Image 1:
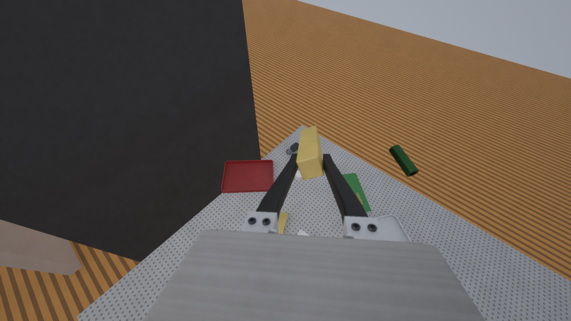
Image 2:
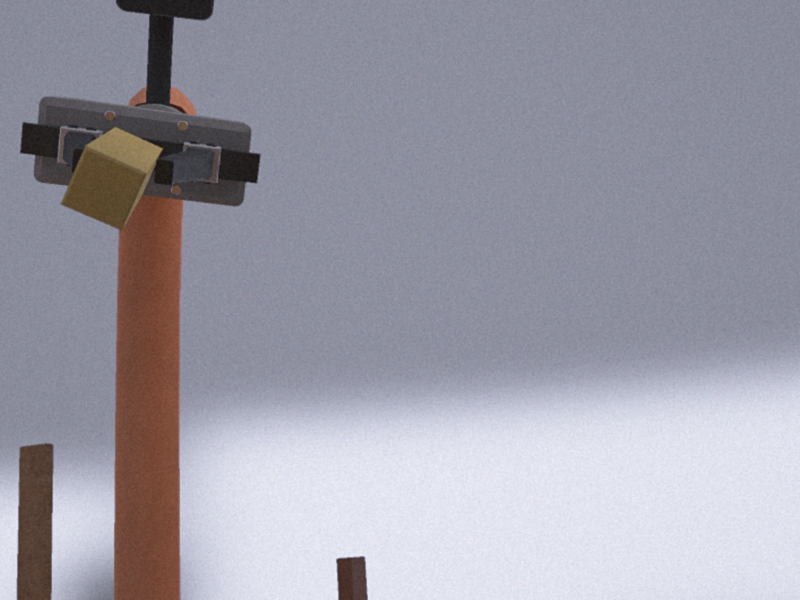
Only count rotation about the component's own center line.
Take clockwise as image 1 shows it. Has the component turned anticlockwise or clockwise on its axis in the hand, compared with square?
Anticlockwise

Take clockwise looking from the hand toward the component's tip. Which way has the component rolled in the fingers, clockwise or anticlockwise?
Anticlockwise

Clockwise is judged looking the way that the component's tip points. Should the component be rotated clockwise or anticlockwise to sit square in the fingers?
Clockwise
